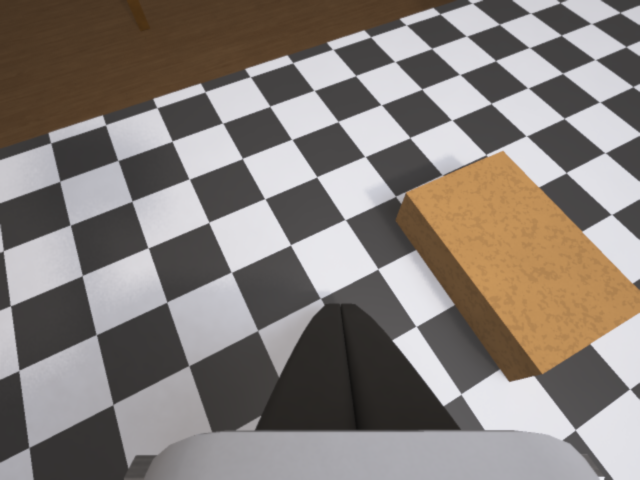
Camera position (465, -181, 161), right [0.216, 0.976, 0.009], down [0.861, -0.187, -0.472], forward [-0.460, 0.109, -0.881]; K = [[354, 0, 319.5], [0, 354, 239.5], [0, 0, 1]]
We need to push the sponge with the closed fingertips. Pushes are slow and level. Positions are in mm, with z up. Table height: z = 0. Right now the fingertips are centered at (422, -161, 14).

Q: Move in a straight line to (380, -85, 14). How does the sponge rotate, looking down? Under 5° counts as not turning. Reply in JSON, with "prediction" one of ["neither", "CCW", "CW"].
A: {"prediction": "CW"}

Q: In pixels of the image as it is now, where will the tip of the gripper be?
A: (466, 197)
